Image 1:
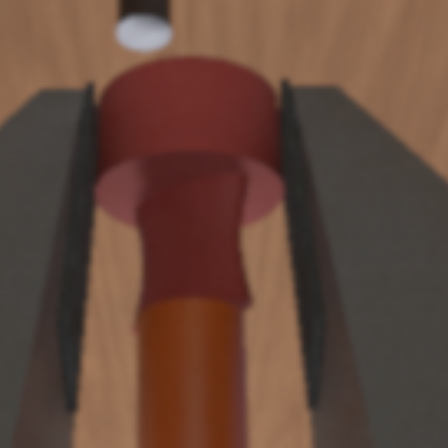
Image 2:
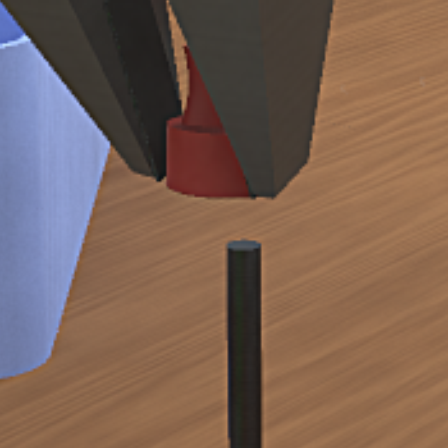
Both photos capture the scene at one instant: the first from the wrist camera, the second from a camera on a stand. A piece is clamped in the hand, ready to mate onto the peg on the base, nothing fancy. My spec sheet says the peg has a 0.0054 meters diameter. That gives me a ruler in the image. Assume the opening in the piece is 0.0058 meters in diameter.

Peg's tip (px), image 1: (143, 33)
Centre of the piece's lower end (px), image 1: (188, 103)
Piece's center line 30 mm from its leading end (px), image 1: (192, 411)
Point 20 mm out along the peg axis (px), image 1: (142, 208)
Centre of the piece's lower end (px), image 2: (220, 187)
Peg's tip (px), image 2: (243, 244)
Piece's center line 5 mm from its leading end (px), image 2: (221, 155)
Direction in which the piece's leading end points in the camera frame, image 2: [-0.03, 0.96, 0.29]
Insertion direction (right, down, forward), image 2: [0.01, 0.94, 0.35]
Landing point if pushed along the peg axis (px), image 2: (221, 240)
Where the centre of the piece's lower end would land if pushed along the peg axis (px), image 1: (187, 33)
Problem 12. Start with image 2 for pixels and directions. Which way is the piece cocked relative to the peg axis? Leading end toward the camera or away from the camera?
Toward
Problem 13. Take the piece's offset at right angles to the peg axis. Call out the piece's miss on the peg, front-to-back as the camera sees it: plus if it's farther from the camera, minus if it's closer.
+2.5 mm
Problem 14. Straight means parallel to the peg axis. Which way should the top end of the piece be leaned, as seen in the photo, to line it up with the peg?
Left
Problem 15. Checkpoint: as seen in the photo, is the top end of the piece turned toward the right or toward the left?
right
